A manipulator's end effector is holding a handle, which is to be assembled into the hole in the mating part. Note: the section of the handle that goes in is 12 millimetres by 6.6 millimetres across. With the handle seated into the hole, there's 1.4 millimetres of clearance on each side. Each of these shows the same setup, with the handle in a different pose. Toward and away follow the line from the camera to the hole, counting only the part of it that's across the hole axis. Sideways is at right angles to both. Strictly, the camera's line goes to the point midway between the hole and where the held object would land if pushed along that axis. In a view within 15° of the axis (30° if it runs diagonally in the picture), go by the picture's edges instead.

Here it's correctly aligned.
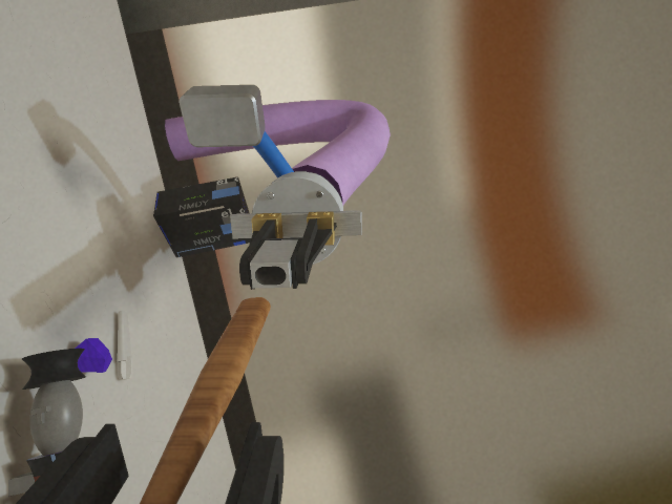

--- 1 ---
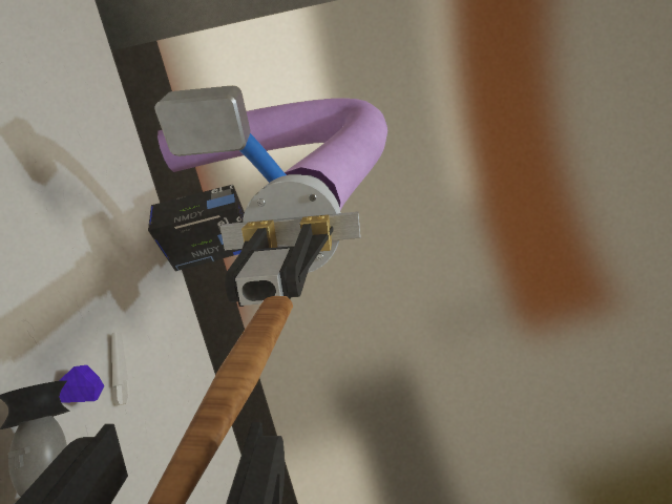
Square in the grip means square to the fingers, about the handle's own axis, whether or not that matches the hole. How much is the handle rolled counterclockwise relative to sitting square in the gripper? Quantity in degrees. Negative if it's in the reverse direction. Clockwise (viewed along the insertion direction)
0

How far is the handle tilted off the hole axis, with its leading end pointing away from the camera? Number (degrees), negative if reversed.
-3

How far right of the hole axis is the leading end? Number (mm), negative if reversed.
9.6

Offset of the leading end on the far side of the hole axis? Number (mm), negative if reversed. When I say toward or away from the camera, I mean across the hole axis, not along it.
-5.5

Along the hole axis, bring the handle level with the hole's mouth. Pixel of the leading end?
(284, 289)

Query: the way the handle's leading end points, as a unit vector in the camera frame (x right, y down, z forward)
[0.12, -0.33, 0.94]

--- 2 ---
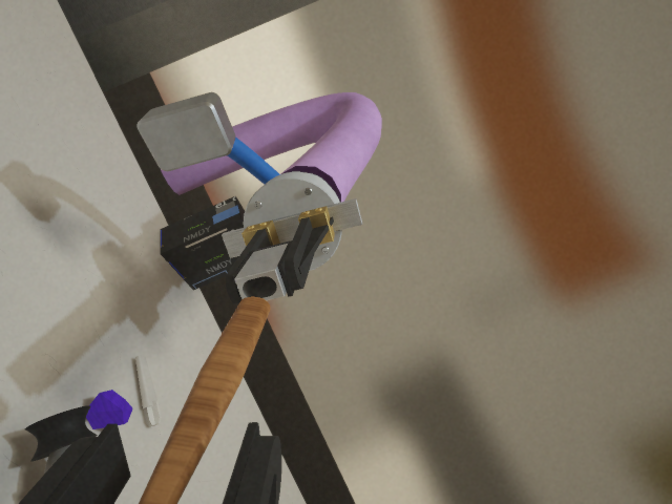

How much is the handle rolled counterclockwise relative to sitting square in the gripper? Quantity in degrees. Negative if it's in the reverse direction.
-13

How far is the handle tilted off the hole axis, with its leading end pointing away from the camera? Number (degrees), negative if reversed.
0

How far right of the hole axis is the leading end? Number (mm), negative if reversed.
1.7

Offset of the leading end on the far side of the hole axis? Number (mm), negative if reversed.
1.5

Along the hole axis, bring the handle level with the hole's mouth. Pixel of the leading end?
(261, 292)

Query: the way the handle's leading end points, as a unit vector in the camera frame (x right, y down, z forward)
[0.03, -0.32, 0.95]

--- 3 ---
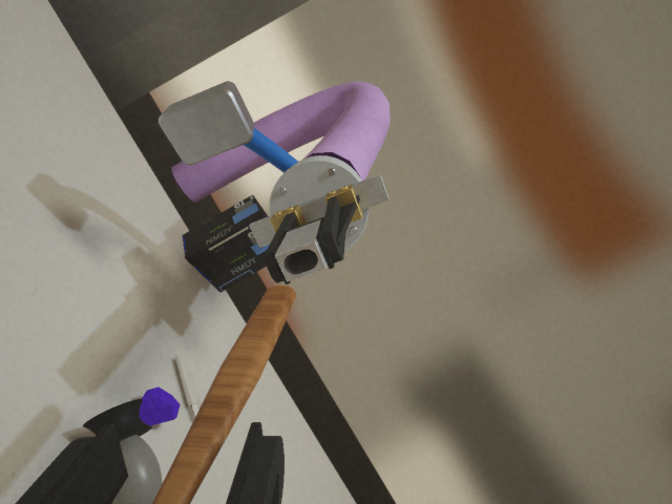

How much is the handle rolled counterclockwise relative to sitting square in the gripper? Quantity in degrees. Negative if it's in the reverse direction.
0

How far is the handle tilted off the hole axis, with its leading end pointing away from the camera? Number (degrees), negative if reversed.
-6

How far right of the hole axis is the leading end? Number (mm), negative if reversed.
-2.8

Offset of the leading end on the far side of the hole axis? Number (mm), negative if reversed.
8.8

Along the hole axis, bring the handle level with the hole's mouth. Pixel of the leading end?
(288, 278)

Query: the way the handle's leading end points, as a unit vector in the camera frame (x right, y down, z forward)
[0.13, -0.39, 0.91]
